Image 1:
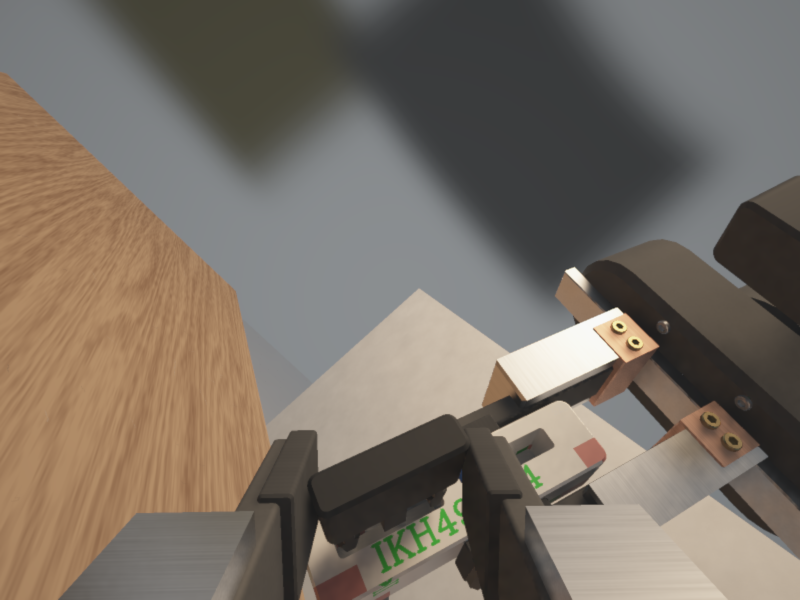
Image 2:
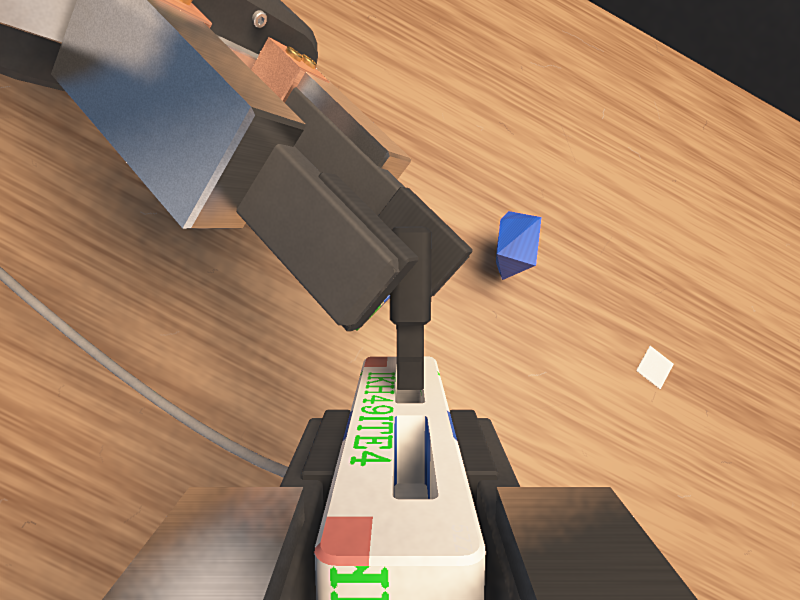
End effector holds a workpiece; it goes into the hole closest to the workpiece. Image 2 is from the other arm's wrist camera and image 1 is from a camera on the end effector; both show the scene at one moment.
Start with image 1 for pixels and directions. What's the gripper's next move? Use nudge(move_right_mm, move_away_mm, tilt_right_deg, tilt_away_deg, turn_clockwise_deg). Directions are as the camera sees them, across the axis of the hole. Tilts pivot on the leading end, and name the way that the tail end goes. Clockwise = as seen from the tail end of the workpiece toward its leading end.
nudge(-0.1, -0.1, 0, 0, 0)
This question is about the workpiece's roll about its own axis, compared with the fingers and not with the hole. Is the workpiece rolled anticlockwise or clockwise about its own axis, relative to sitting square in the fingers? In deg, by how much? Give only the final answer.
25.2° anticlockwise
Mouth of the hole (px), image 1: (389, 518)
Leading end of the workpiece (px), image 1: (389, 515)
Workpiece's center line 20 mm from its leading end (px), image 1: (390, 490)
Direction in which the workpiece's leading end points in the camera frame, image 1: [-0.02, 0.65, 0.76]
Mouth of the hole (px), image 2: (408, 380)
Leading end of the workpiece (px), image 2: (409, 371)
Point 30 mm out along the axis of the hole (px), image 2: (409, 271)
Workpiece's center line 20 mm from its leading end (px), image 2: (409, 298)
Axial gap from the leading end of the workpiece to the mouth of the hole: 3 mm
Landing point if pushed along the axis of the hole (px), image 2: (408, 381)
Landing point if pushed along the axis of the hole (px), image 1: (389, 518)
